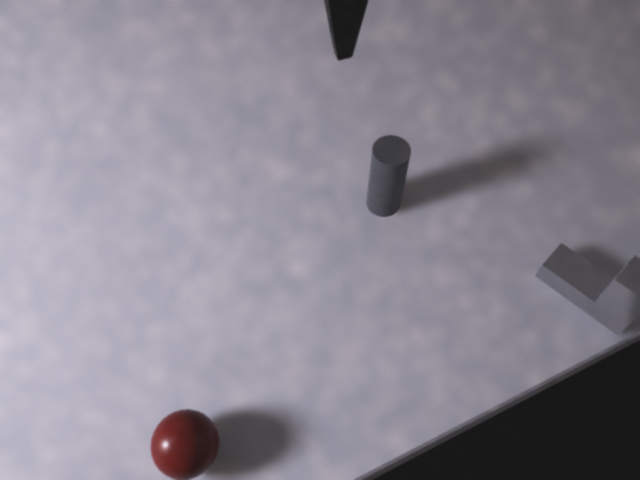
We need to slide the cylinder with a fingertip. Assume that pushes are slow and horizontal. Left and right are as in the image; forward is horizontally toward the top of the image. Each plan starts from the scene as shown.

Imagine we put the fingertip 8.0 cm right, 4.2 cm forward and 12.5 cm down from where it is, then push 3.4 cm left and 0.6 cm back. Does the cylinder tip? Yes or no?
Yes

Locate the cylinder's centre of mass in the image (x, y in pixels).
(387, 177)

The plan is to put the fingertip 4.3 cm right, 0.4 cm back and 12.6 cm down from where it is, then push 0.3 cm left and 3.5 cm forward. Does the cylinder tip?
Yes
